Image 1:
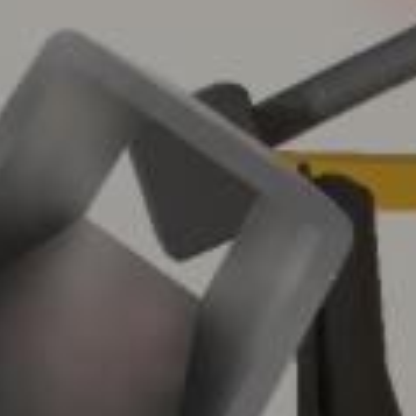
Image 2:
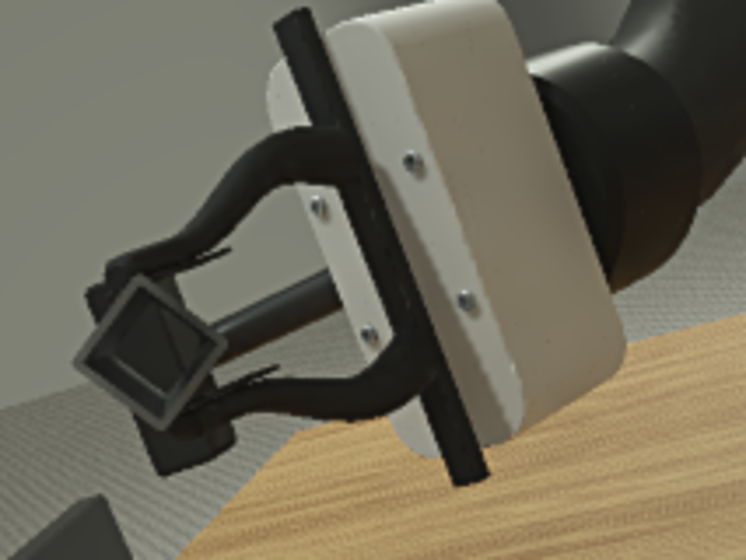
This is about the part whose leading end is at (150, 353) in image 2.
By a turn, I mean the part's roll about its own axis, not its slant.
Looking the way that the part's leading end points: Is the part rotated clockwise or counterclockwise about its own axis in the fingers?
clockwise

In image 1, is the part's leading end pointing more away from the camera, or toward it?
away
